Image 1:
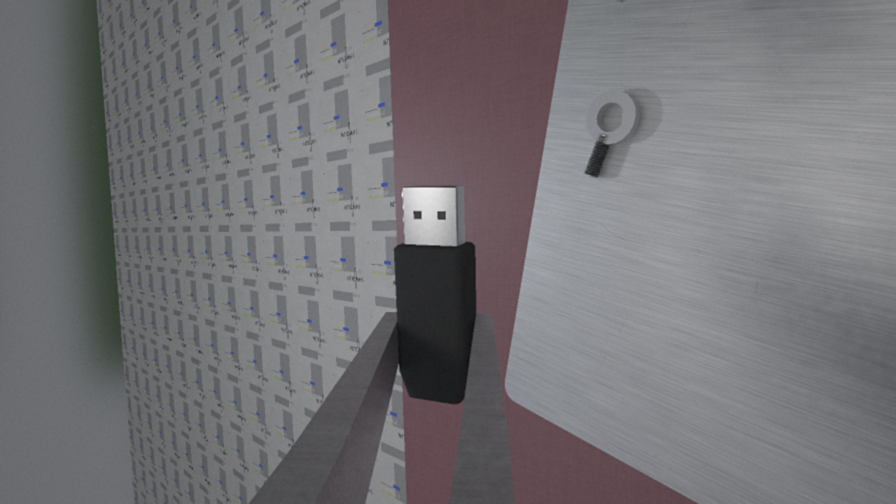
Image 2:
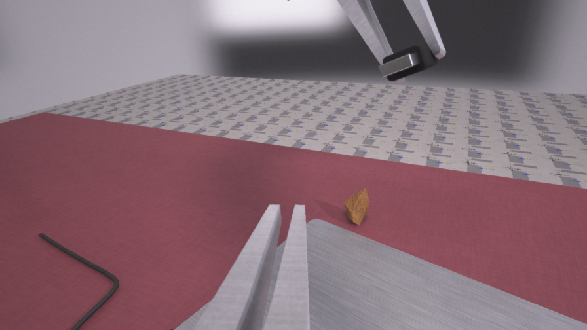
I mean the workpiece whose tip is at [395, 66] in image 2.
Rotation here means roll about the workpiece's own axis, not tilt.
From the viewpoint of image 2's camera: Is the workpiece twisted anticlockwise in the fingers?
No
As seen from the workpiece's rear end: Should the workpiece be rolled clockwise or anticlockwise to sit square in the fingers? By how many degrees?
Clockwise, 14°
